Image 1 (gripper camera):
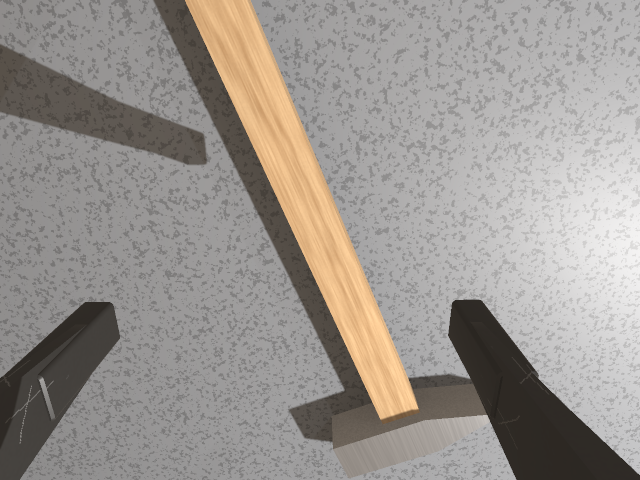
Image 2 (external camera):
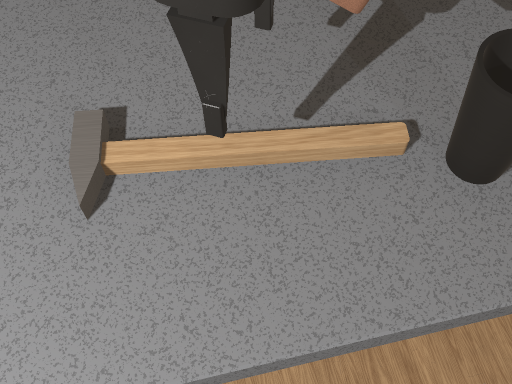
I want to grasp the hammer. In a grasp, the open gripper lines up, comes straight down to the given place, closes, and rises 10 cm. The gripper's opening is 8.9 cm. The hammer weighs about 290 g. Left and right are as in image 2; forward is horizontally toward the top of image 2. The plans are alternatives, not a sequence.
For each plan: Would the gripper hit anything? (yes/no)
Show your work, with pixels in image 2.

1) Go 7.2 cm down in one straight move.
Path of the gripper's tip: (241, 75) to (244, 139)
Height above the table: 8.0 cm to 0.8 cm
Nothing is in the way.
Answer: no

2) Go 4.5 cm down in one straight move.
Path of the gripper's tip: (241, 75) to (243, 117)
Height above the table: 8.0 cm to 3.5 cm
Nothing is in the way.
Answer: no
